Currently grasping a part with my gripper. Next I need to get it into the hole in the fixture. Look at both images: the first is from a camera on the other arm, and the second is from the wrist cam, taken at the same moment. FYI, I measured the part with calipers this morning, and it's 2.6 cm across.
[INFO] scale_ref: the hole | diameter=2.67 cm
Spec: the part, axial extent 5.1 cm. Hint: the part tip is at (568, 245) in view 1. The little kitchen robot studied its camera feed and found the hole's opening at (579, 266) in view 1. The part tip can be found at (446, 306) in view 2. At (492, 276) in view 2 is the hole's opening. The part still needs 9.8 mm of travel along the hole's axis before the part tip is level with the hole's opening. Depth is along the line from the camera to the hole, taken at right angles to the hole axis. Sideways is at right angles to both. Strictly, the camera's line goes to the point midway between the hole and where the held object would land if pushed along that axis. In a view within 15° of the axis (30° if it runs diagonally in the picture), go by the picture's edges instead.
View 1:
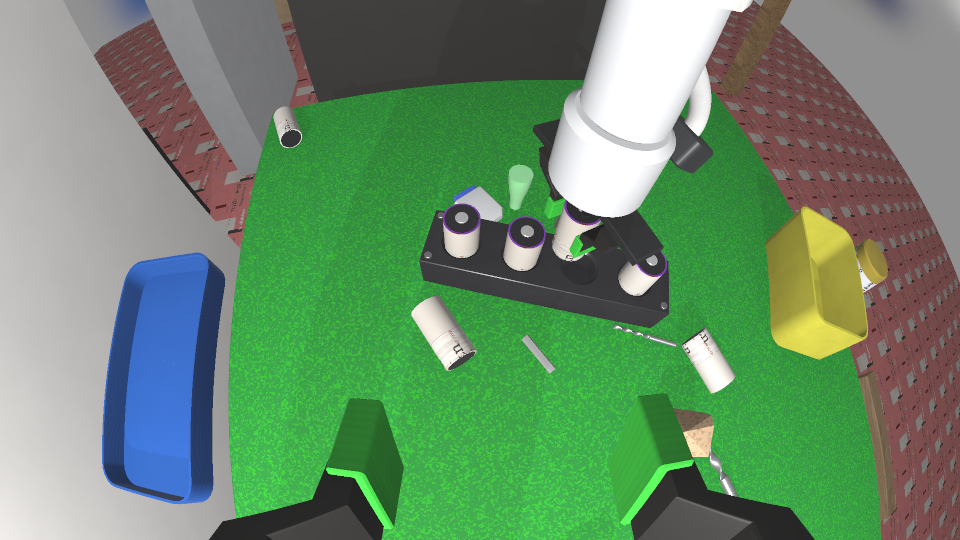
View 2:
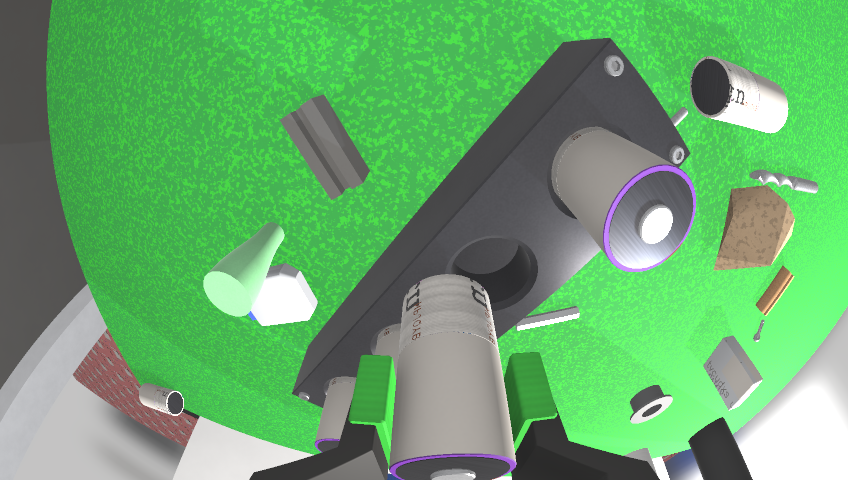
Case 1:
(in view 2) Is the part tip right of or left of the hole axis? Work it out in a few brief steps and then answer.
Tip at (446, 306), hole at (492, 276)
Gap along the axis ≈ 9.8 mm
Pushed straight in, it lands at (445, 286)
Its miss has a component of 47.7 px left
Scale that way ≈ 3.1 px/mm
Offset = 47.7 / 3.1 = 15.4 mm
Answer: left
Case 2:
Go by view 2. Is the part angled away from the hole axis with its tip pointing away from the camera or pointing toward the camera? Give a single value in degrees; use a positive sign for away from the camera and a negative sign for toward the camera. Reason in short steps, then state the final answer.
If it were straight, the part would be seen about 43° from end-on
It's seen about 45° from end-on
Its rear end leans 45 - 43 = 2° away from the camera, so its tip points toward the camera
Answer: -2
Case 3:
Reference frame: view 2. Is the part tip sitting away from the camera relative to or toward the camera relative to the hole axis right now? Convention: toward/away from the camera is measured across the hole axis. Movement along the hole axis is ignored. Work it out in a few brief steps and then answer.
View 2: tip at (446, 306), hole at (492, 276)
View 1: tip at (568, 245), hole at (579, 266)
Let g be the gap along the axis, d the offset away from view 2's camera, and s the offset to the right in view 2
s ≈ -15.4 mm
In view 2 it looks 5.3 mm out along the axis: 0.62 g + 0.78 d + 0.09 s = 5.3
In view 1 it looks 9.0 mm out along the axis: 0.53 g - 0.8 d - 0.29 s = 9.0
Solving: g = 9.8 mm, d = 0.8 mm
Answer: away
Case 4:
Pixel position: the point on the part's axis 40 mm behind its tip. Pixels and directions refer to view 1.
(581, 216)
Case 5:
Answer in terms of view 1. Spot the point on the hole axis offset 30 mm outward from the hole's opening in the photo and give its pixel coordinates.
(591, 246)
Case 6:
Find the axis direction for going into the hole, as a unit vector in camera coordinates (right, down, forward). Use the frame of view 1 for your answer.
[-0.04, 0.45, 0.89]
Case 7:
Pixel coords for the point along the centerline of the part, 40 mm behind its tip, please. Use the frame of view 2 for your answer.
(451, 432)
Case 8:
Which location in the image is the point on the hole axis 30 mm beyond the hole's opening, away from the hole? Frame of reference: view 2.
(509, 348)
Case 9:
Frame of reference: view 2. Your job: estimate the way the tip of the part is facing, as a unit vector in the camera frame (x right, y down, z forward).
[0.02, -0.55, 0.83]
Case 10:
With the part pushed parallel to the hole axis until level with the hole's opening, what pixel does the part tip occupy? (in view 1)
(565, 252)
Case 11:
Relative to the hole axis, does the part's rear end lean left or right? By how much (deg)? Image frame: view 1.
left, 1°
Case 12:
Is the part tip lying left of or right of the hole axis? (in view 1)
left
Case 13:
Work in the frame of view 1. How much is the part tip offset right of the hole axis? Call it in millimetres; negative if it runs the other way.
-14.5
